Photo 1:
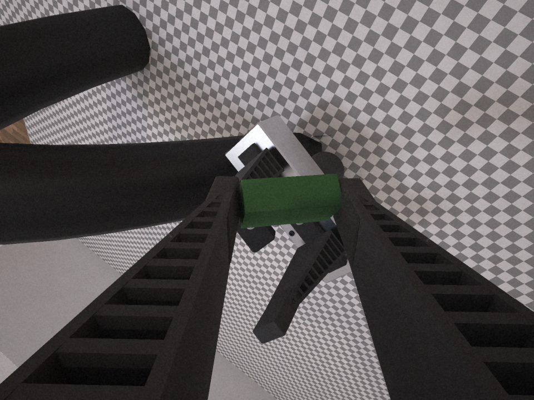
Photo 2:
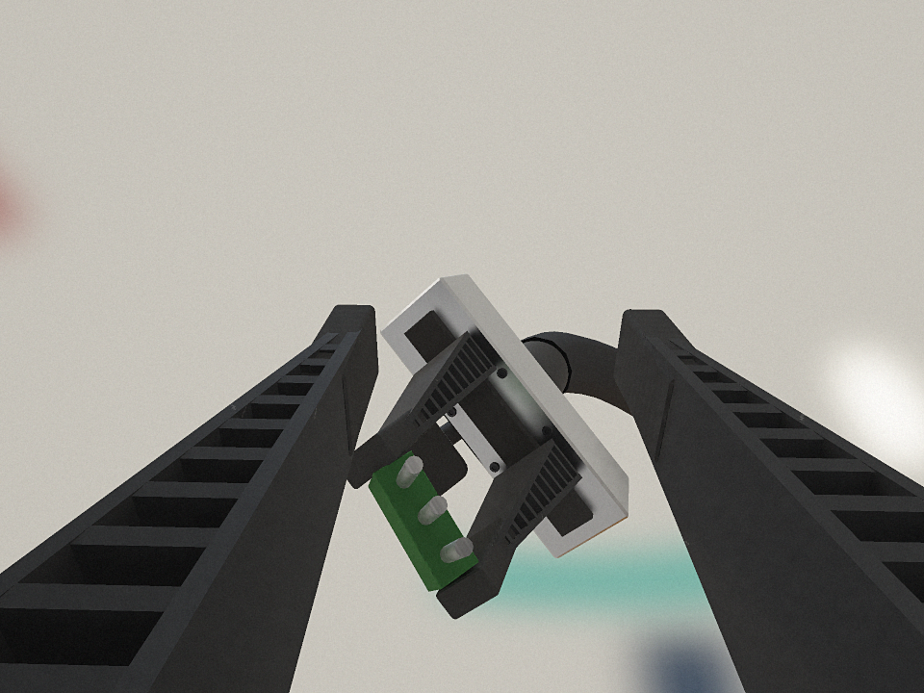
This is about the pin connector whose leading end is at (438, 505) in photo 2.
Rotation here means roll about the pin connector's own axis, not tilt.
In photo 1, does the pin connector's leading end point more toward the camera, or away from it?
away
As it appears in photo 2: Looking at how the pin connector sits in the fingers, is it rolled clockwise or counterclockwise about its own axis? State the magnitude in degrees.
9 deg clockwise
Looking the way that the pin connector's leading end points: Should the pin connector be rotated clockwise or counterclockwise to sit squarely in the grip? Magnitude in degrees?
9 deg clockwise
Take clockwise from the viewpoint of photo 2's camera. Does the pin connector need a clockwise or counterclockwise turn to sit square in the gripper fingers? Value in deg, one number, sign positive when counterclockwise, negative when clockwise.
9
